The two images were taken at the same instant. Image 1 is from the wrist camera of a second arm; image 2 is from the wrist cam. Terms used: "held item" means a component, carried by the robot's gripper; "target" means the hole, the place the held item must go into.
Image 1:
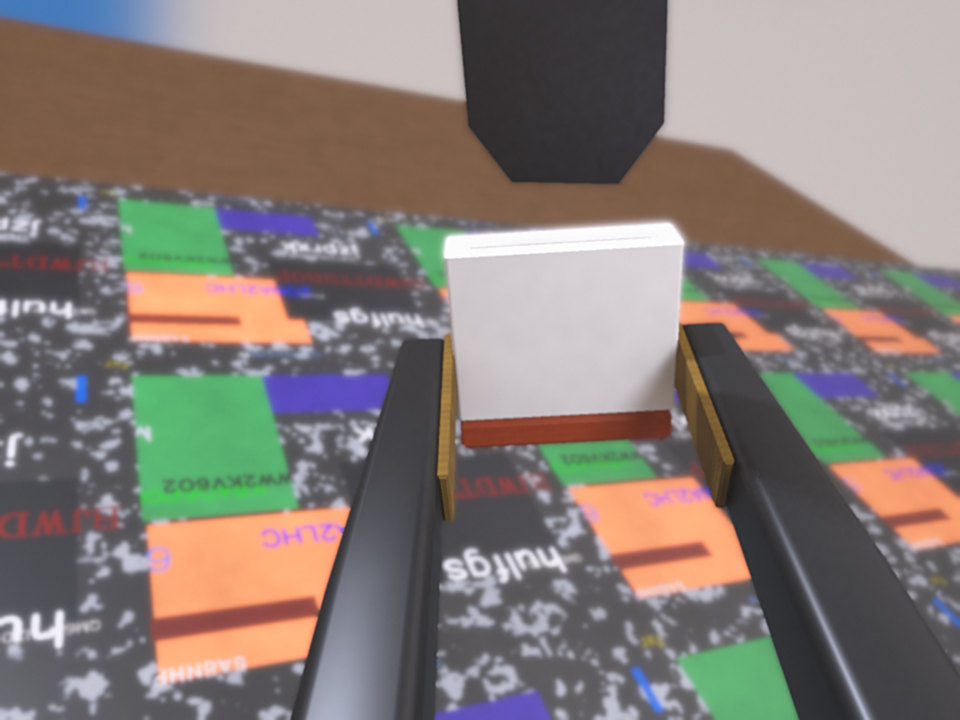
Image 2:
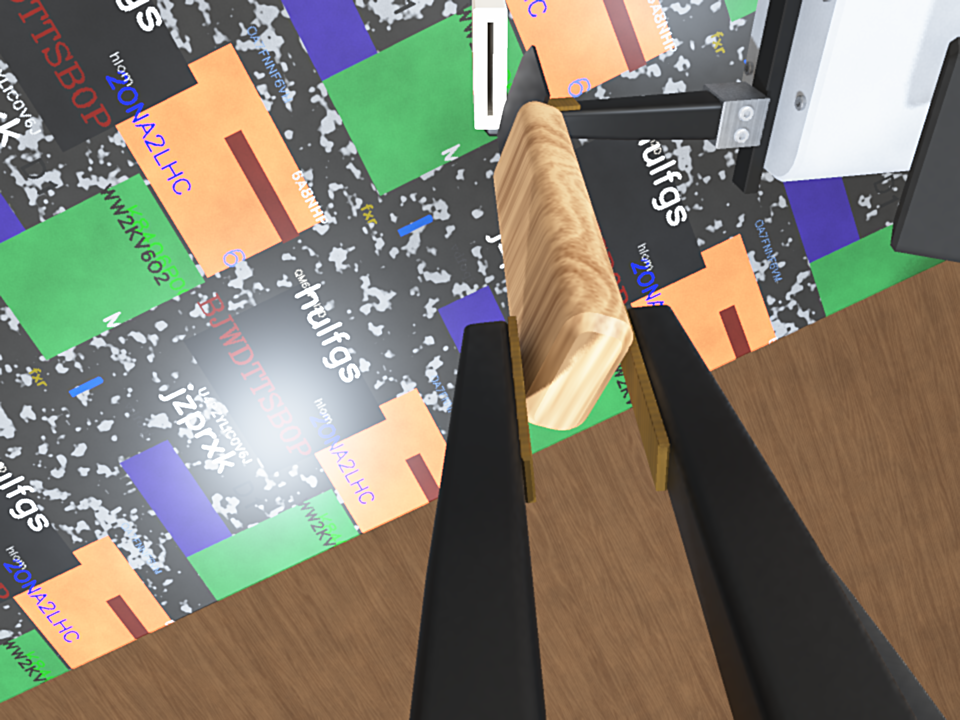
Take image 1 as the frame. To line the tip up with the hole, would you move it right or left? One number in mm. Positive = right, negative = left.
-0.6

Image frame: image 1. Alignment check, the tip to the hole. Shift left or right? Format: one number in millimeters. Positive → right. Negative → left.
-0.6
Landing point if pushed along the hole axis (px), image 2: (511, 71)
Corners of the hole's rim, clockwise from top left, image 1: (470, 243), (651, 232), (653, 236), (470, 247)
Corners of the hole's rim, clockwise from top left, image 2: (487, 22), (493, 22), (493, 116), (487, 116)
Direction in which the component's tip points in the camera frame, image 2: [-0.04, -0.63, 0.78]

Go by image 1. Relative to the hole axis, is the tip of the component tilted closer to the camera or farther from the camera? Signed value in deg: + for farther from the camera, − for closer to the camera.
+1

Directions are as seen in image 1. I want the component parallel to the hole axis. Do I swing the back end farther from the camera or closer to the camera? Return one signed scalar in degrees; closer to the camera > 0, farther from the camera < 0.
-1

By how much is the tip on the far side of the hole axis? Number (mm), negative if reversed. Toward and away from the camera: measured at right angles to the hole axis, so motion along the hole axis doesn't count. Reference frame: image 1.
-6.3

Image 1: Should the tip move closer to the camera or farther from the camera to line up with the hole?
Farther
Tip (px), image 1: (564, 183)
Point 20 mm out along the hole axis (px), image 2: (493, 93)
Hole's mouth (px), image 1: (560, 240)
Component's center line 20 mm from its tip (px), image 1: (559, 28)
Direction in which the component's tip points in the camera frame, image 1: [0.09, 0.87, 0.48]
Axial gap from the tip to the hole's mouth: 10.6 mm
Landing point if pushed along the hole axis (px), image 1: (565, 254)

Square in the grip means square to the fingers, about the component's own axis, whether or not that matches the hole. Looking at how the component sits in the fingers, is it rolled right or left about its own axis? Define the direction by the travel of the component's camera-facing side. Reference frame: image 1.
Left

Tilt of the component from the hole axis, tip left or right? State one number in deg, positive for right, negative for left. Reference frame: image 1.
+1

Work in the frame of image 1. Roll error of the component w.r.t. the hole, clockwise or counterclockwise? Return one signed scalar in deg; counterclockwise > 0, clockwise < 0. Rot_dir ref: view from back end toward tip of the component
-20
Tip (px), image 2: (513, 82)
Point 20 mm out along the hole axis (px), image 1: (558, 105)
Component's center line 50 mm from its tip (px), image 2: (528, 153)
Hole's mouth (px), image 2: (490, 71)
